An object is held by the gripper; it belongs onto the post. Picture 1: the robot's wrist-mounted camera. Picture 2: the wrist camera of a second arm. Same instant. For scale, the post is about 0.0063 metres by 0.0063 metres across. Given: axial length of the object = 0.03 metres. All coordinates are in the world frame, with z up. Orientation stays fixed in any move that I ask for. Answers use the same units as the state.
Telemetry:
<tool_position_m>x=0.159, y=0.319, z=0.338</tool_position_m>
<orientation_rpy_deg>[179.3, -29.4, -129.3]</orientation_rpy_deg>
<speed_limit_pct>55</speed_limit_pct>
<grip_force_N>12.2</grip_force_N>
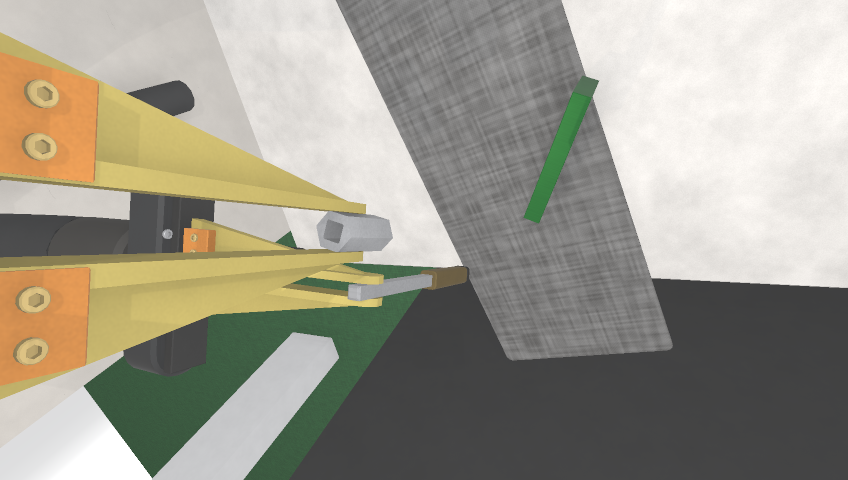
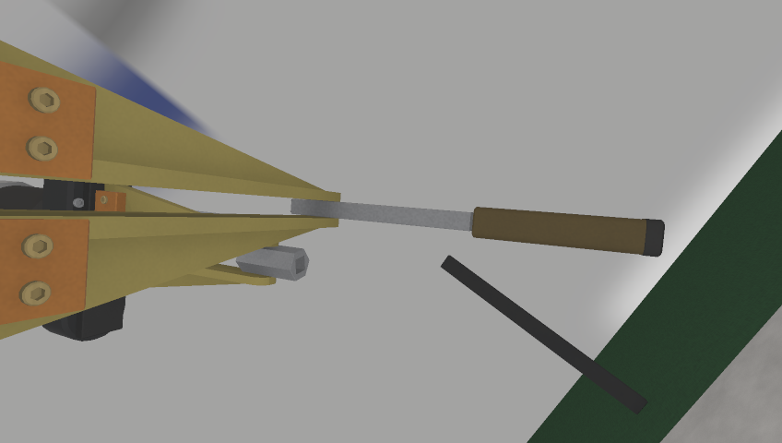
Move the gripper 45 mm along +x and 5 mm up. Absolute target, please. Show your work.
Now at x=0.159, y=0.319, z=0.338
Move by x=0.045, y=0.000, z=0.005
x: 0.159 + 0.045 = 0.204
y: 0.319 + 0.000 = 0.319
z: 0.338 + 0.005 = 0.343
=> x=0.204, y=0.319, z=0.343
